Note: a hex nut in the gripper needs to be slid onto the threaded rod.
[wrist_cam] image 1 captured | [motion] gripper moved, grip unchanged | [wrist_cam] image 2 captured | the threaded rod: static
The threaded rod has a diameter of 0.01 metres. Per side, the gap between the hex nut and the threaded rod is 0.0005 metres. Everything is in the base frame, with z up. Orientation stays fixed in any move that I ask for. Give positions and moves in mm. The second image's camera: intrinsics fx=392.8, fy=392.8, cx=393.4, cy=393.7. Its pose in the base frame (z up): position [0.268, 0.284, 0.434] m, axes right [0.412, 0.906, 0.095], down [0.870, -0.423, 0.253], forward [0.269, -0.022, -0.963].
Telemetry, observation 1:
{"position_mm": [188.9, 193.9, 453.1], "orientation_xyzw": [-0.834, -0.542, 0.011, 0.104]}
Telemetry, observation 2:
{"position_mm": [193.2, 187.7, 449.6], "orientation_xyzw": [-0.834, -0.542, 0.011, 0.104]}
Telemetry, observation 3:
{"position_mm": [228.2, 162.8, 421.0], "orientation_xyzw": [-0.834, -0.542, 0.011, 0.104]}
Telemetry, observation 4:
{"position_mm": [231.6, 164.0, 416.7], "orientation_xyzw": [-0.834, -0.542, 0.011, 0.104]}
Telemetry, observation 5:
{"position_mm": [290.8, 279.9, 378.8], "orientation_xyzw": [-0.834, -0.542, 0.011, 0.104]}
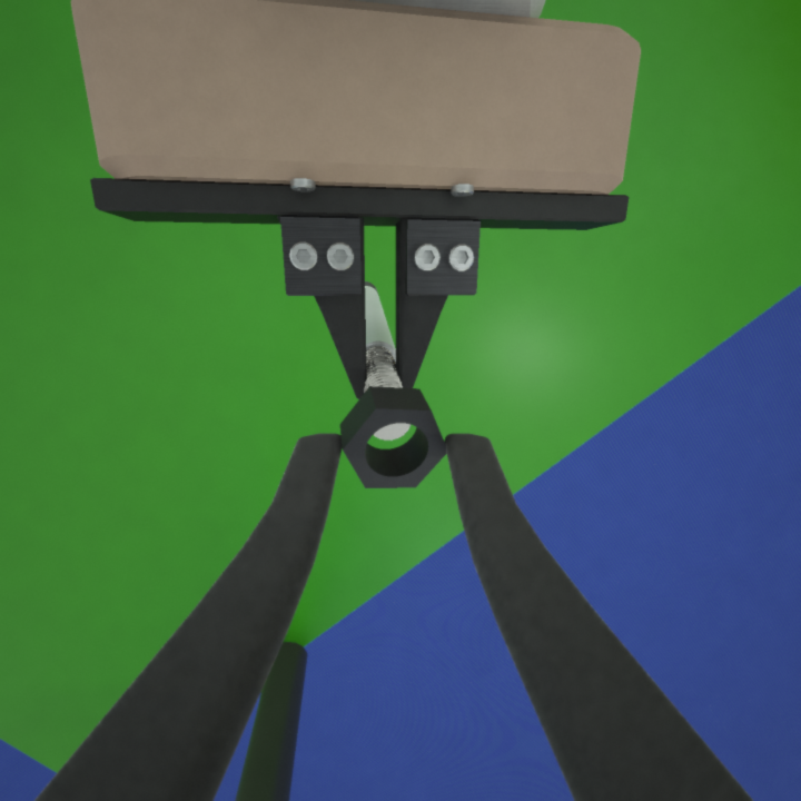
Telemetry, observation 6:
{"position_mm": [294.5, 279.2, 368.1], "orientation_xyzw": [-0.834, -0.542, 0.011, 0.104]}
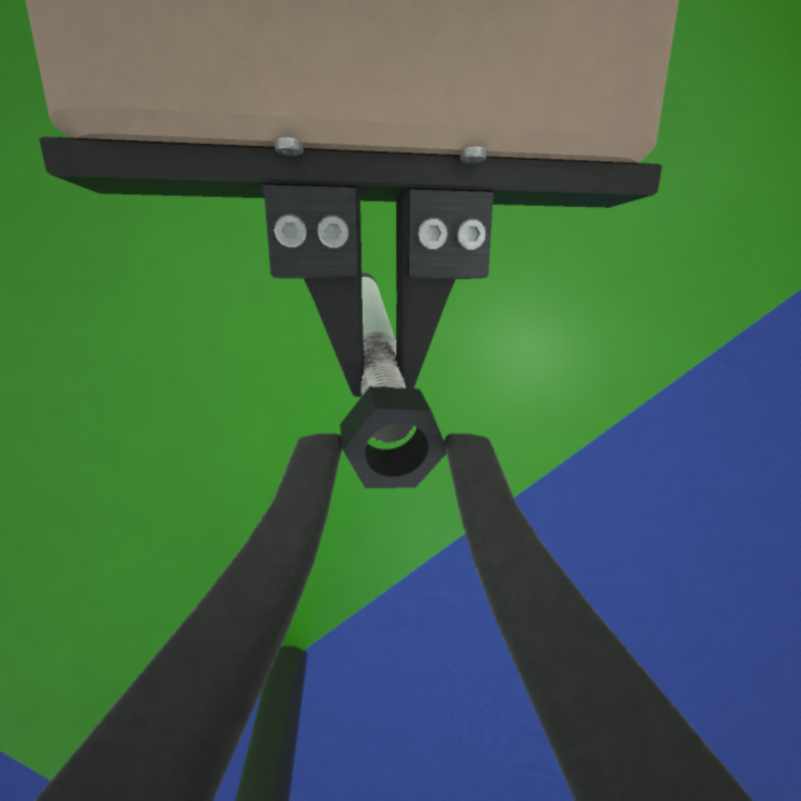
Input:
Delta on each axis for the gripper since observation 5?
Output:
[3.7, -0.7, -10.7]
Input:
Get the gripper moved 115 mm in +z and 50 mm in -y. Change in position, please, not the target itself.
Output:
[0.0, -50.0, 115.0]
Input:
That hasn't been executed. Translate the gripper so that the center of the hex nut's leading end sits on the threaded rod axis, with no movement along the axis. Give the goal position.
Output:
[294.5, 279.5, 368.1]
